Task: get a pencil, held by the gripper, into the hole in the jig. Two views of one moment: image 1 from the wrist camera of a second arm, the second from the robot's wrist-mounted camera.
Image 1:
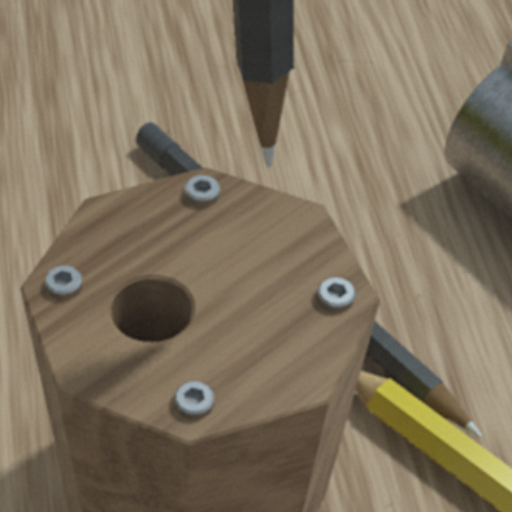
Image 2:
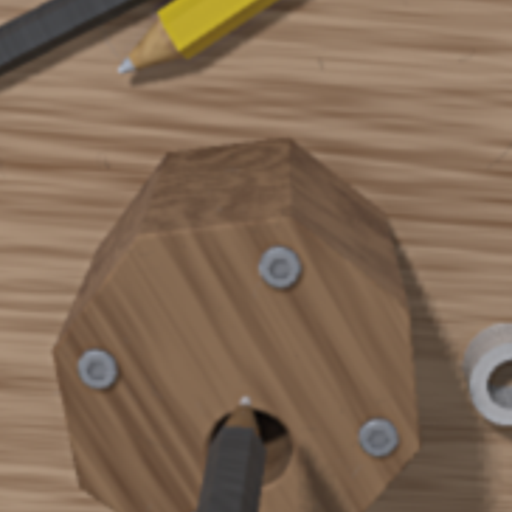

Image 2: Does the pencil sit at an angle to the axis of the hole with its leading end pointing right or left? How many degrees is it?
2 deg right

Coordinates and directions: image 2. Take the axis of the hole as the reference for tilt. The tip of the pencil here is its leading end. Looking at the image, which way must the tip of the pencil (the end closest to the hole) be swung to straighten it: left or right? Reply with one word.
left

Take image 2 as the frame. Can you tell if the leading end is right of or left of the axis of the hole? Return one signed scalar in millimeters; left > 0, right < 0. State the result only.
1

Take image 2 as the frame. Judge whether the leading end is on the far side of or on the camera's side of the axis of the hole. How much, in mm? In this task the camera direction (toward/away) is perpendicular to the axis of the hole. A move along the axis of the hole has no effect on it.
18 mm to the camera's side

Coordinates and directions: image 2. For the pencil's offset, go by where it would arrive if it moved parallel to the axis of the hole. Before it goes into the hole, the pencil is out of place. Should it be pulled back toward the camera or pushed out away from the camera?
Pushed out

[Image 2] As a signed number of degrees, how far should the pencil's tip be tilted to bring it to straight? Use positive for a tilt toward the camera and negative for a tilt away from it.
-6°
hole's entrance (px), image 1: [151, 307]
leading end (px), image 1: [268, 165]
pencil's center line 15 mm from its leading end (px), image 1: [265, 70]
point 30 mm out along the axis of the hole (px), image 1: [145, 161]
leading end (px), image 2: [246, 398]
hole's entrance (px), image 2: [249, 450]
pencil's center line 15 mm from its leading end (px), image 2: [238, 447]
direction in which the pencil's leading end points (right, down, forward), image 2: [0.05, -0.53, 0.84]
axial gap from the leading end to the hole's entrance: 26 mm
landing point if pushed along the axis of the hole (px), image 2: [249, 343]
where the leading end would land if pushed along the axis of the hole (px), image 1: [256, 290]
